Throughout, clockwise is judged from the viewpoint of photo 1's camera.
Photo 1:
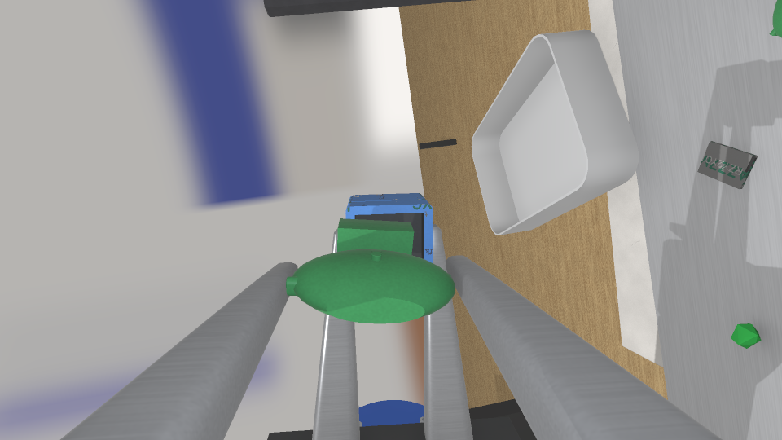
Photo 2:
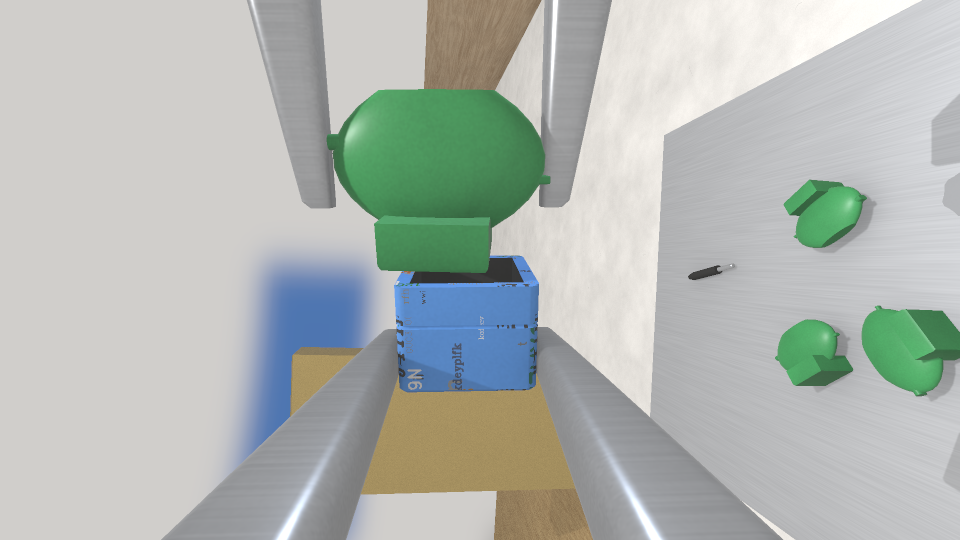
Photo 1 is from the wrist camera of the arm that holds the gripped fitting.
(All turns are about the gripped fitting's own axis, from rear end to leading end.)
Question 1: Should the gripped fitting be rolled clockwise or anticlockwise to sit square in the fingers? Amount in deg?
anticlockwise, 5.3°
